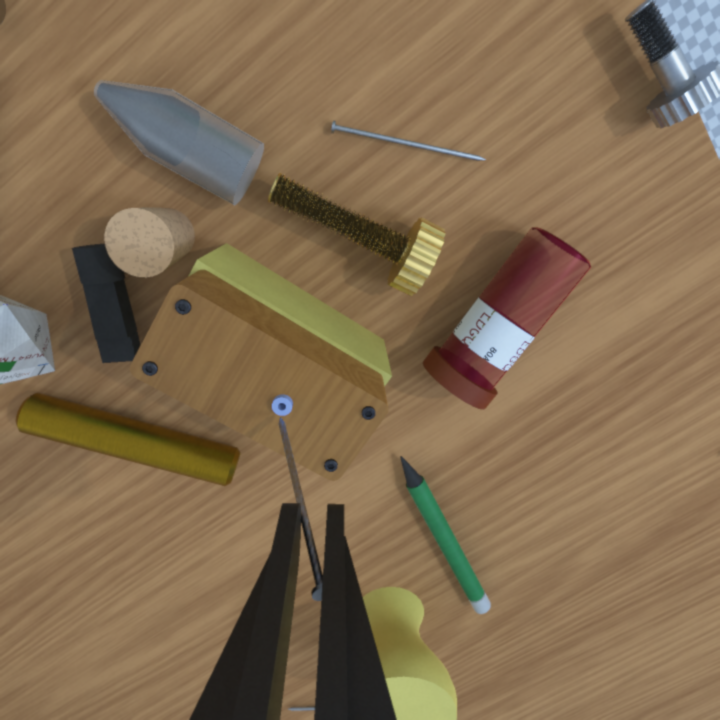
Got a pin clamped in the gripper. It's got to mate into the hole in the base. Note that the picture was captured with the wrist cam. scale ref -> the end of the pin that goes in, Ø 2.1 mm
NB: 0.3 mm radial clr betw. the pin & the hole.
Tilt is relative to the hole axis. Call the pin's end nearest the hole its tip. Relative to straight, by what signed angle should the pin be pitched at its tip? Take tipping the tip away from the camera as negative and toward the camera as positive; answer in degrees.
-8°
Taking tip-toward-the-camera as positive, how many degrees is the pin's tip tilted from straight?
8 degrees
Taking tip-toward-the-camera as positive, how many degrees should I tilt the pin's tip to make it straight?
-8 degrees
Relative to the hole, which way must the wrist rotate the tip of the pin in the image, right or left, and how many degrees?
Right, 18 degrees
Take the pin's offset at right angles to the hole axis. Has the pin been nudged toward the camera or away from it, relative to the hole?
Away from it
